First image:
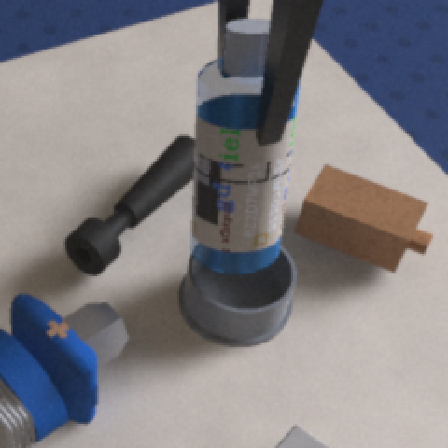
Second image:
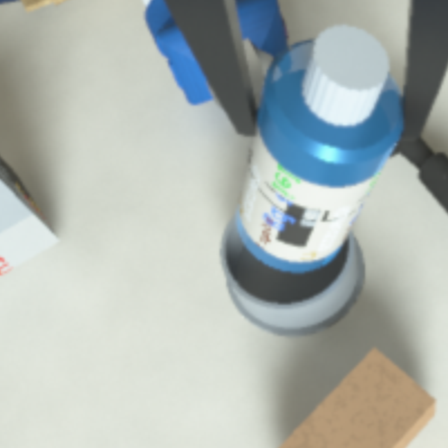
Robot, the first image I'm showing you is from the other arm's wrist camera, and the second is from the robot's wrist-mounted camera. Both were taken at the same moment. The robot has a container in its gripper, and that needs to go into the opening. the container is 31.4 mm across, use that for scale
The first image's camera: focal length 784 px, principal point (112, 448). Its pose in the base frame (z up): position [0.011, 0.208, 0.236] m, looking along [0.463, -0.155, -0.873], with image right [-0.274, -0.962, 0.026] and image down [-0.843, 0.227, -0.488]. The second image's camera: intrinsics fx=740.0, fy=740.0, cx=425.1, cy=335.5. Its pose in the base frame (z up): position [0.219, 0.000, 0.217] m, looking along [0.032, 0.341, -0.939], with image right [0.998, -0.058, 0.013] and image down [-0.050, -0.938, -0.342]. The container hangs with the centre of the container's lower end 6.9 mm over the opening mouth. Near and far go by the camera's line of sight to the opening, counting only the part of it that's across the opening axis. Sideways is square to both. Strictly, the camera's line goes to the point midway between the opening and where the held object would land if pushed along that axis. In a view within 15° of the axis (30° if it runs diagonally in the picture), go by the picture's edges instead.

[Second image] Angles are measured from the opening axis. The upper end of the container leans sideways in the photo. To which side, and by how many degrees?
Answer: Right, 17°
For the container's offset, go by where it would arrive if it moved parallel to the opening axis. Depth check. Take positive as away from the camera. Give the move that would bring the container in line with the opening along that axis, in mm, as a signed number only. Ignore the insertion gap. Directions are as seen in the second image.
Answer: -2.8
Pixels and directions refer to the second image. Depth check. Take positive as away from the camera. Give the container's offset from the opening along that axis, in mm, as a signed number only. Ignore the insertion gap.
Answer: +2.8
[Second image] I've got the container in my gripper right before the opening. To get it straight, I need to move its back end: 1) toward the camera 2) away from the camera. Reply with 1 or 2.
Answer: 2
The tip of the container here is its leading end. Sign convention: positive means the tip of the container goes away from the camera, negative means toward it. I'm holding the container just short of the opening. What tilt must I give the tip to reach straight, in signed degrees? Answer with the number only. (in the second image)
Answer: -7
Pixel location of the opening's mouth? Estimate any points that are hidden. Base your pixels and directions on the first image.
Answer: (242, 269)
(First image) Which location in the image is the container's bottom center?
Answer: (234, 254)
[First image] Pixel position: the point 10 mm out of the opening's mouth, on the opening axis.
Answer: (247, 250)
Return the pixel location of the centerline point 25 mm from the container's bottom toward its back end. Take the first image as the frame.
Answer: (239, 187)
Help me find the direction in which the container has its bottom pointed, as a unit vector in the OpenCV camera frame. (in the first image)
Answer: [0.03, 0.73, 0.68]
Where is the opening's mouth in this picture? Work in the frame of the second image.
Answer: (287, 247)
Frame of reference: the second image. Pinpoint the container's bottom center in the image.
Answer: (290, 224)
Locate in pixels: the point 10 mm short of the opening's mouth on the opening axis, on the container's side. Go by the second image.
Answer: (281, 231)
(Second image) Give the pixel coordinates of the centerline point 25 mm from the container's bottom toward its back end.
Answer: (306, 181)
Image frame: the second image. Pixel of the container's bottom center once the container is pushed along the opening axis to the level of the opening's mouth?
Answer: (294, 236)
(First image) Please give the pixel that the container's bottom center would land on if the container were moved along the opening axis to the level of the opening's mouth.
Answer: (231, 267)
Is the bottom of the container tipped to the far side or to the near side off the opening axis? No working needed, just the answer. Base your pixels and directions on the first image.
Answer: near side
